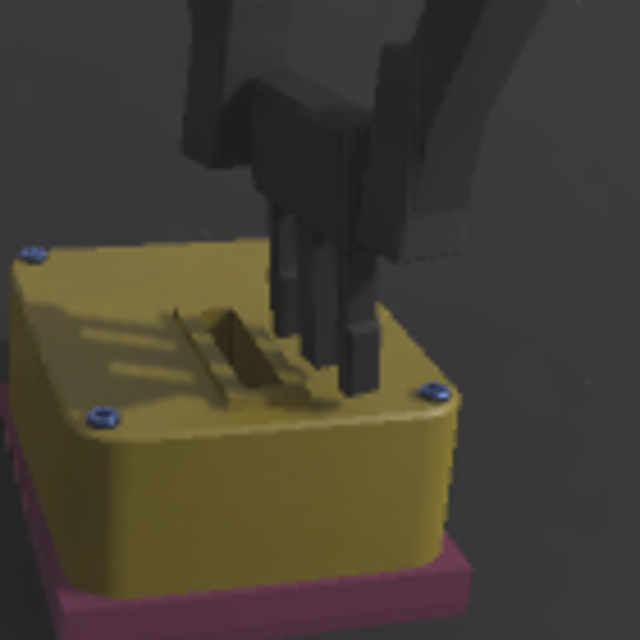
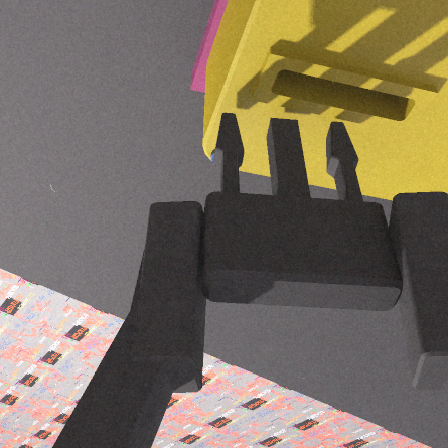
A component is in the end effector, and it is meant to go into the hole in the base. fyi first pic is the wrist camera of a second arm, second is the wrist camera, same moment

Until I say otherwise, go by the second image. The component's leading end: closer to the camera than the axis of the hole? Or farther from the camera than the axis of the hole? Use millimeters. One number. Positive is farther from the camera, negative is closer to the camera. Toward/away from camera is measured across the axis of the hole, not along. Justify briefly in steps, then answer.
The second image: leading end at (281,127), hole at (343,96)
The first image: leading end at (323,360), hole at (238,346)
Let g be the gap along the axis, d the offset away from the second image's camera, and s the offset to the right in the second image
s ≈ -14.6 mm
In the second image it looks 4.5 mm out along the axis: 0.69 g + 0.73 d + 0.05 s = 4.5
In the first image it looks 14.4 mm across the axis (right is positive): 0.73 d - 0.68 s = 14.4
Solving: g = 1.1 mm, d = 6.1 mm
So: 6.1
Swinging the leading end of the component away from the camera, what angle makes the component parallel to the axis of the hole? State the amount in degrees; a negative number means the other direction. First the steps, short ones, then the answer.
If it were straight, the component would be seen about 45° from end-on
It's seen about 40° from end-on
Its back end leans 45 - 40 = 5° closer to the camera, so its leading end points farther from the camera
So: -5
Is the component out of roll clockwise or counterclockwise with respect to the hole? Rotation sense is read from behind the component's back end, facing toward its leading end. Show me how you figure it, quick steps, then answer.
Across its leading end, its midline runs from (220,122) to (341,132)
Matched to the hole, that would run from (222,115) to (338,139)
So it's rolled about 9° counterclockwise
So: counterclockwise
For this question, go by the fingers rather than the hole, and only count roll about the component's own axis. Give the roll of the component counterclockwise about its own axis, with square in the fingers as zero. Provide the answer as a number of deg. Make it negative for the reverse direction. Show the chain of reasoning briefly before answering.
Across its leading end, its midline runs from (220,122) to (341,132)
Square in the fingers, that would run from (220,132) to (343,121)
So it's rolled about 12° clockwise
So: -12
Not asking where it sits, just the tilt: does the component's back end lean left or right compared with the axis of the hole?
right
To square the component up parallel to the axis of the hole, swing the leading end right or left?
right
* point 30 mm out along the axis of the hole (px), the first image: (247,179)
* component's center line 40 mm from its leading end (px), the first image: (317,132)
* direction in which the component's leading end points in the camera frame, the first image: [0.06, 0.93, 0.36]
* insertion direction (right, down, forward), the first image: [-0.04, 0.94, 0.34]
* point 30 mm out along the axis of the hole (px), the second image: (362,203)
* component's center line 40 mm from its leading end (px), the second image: (300,267)
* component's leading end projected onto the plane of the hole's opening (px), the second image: (281,123)
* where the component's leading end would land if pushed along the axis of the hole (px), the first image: (323,367)
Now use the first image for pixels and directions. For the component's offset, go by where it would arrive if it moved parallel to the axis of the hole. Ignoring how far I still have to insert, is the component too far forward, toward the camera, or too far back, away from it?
It's too far forward.
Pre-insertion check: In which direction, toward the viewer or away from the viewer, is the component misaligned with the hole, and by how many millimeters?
Toward the viewer, 6.1 mm
